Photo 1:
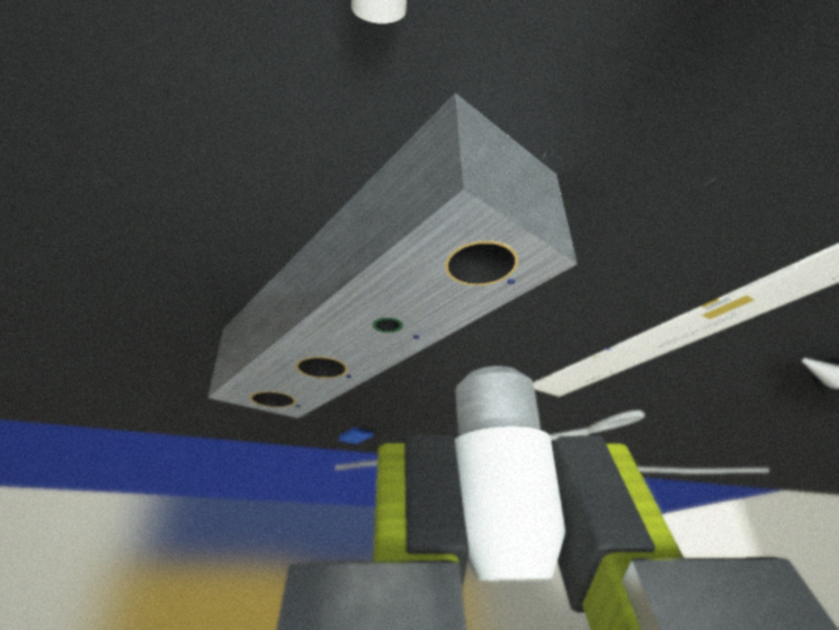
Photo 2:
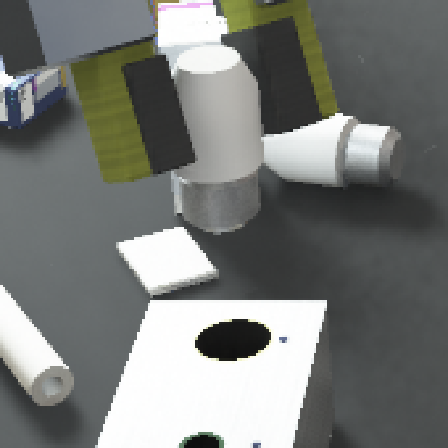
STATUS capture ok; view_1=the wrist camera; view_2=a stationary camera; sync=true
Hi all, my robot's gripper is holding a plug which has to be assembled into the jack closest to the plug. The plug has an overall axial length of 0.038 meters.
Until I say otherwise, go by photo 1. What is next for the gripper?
It's lined up and straight, so push it straight in.
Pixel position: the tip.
[493, 377]
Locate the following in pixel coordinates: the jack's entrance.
[481, 264]
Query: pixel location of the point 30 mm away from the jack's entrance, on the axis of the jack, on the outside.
[492, 377]
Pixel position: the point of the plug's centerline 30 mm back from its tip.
[509, 530]
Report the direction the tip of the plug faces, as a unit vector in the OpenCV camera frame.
[-0.02, -0.86, 0.52]
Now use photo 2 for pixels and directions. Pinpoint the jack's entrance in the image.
[233, 339]
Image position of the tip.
[222, 218]
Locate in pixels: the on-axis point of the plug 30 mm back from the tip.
[211, 92]
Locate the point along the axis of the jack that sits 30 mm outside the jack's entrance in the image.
[222, 219]
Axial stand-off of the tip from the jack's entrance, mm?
30.1 mm
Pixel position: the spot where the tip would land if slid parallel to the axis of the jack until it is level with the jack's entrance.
[233, 339]
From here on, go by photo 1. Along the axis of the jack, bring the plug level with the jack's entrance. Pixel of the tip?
[481, 264]
